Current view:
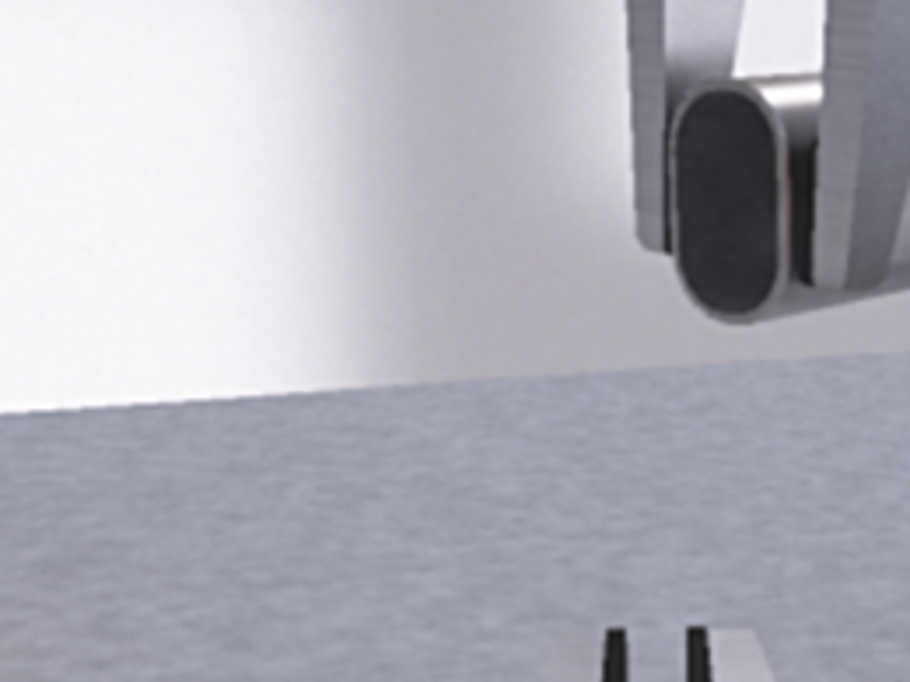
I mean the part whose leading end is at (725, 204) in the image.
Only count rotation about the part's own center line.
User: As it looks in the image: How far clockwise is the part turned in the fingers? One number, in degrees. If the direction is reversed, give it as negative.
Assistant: -5
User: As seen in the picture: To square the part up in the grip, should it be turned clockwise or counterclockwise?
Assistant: clockwise
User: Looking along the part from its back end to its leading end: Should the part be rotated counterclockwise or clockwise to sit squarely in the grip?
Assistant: counterclockwise
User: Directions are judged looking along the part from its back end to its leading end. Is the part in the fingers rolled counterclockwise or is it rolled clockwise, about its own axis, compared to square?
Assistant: clockwise
